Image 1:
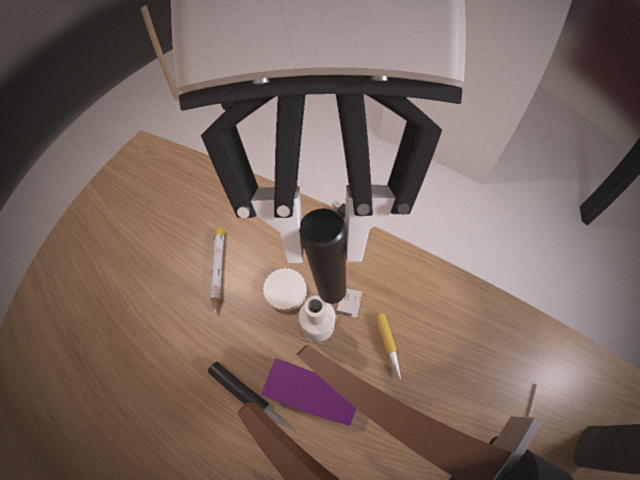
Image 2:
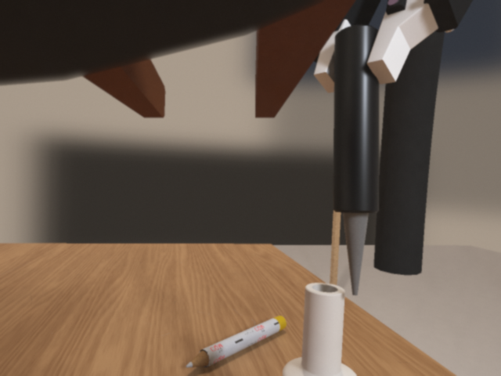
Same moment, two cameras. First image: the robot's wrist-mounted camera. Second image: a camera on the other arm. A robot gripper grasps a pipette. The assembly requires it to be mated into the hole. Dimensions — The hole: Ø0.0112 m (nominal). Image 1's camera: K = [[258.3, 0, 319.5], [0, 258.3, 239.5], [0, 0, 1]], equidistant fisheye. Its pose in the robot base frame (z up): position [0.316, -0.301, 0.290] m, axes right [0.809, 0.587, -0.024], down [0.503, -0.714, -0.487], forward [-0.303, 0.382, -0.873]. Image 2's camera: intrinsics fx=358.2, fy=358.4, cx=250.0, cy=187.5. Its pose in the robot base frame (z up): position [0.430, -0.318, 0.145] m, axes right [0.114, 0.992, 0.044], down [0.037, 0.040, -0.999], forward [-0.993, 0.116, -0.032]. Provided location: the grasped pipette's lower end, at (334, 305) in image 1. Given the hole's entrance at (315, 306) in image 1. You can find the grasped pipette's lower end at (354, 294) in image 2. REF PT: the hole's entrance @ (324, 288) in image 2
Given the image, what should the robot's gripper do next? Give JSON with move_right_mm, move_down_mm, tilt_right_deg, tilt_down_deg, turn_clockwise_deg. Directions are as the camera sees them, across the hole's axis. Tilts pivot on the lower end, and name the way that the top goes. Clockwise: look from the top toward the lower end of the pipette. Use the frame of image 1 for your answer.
{"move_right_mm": -14.7, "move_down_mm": -0.1, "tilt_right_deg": 4, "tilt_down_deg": 2, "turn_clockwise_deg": 0}
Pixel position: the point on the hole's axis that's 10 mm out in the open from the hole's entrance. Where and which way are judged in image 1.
(314, 302)
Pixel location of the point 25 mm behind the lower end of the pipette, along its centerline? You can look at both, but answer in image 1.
(332, 295)
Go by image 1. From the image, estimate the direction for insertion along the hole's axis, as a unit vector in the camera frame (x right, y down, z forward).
[0.02, 0.49, 0.87]
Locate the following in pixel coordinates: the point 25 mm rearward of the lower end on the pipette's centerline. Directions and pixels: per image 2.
(355, 232)
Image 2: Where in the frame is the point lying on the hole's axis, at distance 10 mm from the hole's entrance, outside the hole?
(326, 265)
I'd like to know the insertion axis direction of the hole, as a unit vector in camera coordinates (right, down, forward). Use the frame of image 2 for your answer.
[-0.04, 1.00, 0.03]
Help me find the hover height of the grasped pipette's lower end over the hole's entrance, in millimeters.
1.2 mm
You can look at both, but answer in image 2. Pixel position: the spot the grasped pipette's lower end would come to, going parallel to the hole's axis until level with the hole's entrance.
(354, 297)
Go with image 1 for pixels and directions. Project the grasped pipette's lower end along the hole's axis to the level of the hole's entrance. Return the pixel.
(334, 305)
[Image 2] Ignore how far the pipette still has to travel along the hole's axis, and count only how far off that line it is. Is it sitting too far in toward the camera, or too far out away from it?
Too far in toward the camera
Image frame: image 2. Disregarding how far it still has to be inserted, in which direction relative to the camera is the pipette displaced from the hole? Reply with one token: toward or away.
toward
